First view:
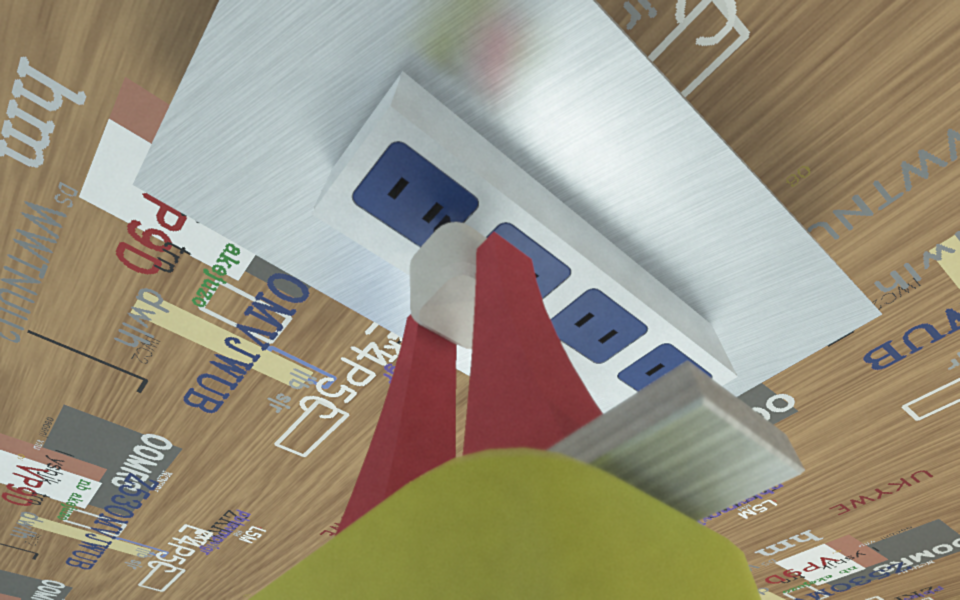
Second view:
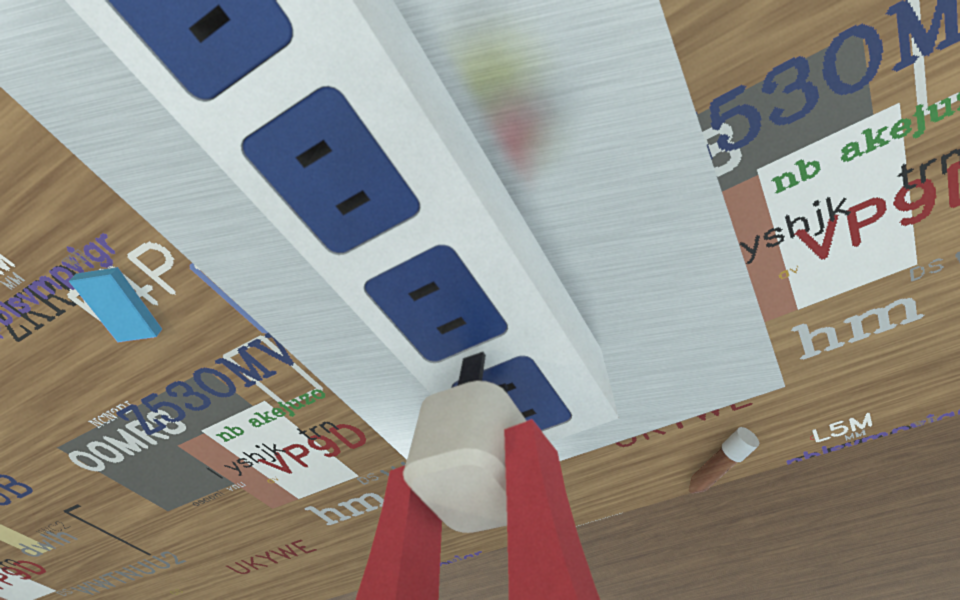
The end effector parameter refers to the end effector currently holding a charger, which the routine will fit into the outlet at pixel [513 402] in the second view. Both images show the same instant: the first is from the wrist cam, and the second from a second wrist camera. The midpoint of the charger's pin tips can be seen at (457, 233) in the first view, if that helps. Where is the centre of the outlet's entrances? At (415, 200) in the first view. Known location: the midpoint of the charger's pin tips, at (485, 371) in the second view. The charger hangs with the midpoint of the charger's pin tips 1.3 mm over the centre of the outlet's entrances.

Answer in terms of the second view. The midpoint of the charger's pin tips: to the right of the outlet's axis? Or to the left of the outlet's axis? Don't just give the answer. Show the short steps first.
Tip at (485, 371), outlet at (513, 402)
Gap along the axis ≈ 1.3 mm
Pushed straight in, it lands at (485, 368)
Its miss has a component of 26.1 px to the left
Scale that way ≈ 3.54 px/mm
Offset = 26.1 / 3.54 = 7.4 mm
Final answer: left
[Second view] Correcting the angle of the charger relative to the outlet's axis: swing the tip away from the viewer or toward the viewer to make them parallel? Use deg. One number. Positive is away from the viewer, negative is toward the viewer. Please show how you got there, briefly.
Tip at (485, 371)
30 mm back along its center line: (472, 464)
If it were straight, that would be at (486, 466)
The difference has a component of 2.0 px toward the viewer
At about 2.64 px/mm, that's 2.0 / 2.64 = 0.8 mm
Its back end leans asin(0.8 / 30) = 2° that way, so its tip points away from the viewer
Final answer: -2
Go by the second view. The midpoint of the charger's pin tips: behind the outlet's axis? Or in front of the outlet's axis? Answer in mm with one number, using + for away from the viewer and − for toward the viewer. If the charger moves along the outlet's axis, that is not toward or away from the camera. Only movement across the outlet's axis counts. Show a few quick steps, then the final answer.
The second view: tip at (485, 371), outlet at (513, 402)
The first view: tip at (457, 233), outlet at (415, 200)
Let g be the gap along the axis, d the offset away from the second view's camera, and s the offset to the right in the second view
s ≈ -7.4 mm
In the second view it looks -8.7 mm out along the axis: 0.75 g + 0.66 d + 0.02 s = -8.7
In the first view it looks 7.0 mm out along the axis: 0.5 g - 0.7 d + 0.51 s = 7.0
Solving: g = 1.3 mm, d = -14.5 mm
Final answer: -14.5
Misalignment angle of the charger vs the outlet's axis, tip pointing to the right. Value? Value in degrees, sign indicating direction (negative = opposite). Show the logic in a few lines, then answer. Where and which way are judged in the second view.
Tip at (485, 371)
30 mm back along its center line: (472, 464)
If it were straight, that would be at (486, 466)
The difference has a component of 13.8 px to the left
At about 4.39 px/mm, that's 13.8 / 4.39 = 3.1 mm
Its back end leans asin(3.1 / 30) = 6° that way, so its tip points to the right
Final answer: 6
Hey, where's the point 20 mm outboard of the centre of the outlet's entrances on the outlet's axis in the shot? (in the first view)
(409, 237)
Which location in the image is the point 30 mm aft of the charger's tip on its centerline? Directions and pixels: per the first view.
(466, 291)
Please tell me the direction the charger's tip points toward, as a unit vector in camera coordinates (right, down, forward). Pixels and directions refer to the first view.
[-0.11, -0.62, 0.78]
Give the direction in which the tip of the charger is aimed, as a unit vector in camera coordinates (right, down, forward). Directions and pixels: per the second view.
[0.11, -0.59, 0.80]
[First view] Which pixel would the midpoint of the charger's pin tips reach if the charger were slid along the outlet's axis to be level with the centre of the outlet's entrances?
(457, 230)
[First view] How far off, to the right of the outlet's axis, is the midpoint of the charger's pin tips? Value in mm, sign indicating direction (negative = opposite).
13.8
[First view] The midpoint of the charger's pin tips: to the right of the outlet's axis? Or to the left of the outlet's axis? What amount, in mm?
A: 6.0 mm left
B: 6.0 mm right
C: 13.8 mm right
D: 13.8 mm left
C
